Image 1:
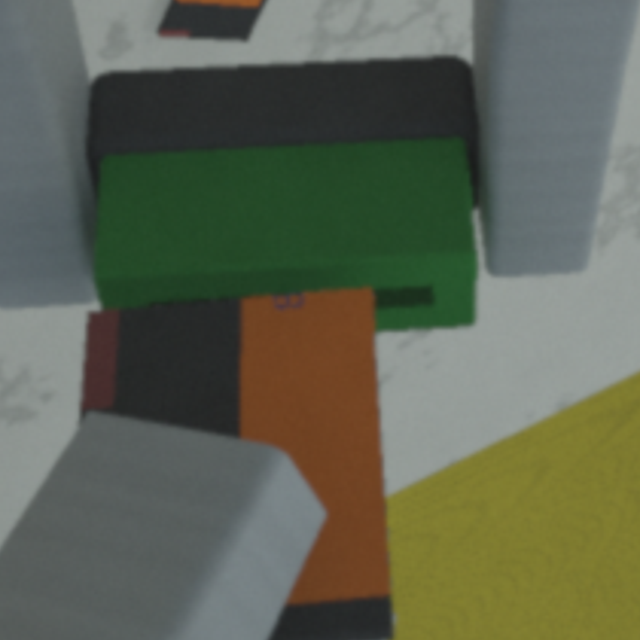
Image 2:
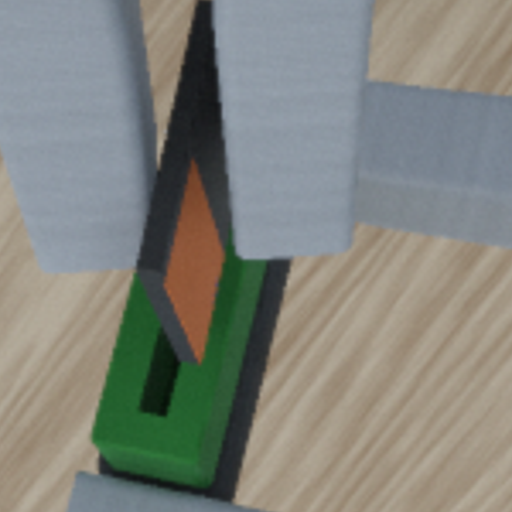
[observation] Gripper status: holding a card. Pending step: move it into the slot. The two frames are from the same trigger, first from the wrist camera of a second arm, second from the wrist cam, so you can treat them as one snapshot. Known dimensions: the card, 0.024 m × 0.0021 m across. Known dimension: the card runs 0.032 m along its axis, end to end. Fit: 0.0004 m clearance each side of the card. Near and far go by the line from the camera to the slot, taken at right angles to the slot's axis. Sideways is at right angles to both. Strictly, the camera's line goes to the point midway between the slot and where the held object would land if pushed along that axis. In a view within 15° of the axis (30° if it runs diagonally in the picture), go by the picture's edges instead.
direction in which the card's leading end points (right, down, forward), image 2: [-0.01, 0.31, 0.95]
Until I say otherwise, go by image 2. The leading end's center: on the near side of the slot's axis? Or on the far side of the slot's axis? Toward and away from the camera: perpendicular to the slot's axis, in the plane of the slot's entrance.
far side
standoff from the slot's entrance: 1.4 mm
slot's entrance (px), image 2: [184, 291]
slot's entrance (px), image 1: [291, 304]
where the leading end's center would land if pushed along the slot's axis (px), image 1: [231, 292]
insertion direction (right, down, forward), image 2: [-0.01, 0.31, 0.95]
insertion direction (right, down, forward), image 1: [-0.10, -0.76, 0.64]
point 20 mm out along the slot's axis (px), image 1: [295, 502]
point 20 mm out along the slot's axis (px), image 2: [159, 231]
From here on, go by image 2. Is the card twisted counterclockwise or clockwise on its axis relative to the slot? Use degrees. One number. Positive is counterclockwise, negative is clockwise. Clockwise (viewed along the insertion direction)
2
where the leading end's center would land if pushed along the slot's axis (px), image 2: [217, 249]
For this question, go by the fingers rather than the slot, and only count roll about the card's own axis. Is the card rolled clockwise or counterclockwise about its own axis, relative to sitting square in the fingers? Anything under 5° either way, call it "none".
clockwise
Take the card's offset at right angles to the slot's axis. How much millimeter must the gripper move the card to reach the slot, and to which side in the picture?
4.4 mm to the left
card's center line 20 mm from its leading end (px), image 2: [194, 179]
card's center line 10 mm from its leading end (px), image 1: [231, 402]
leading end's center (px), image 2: [215, 244]
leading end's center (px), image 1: [231, 305]
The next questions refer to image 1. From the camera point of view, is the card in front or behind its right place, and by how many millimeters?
In front, 1.7 mm
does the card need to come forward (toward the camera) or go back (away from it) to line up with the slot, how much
back, 1.7 mm
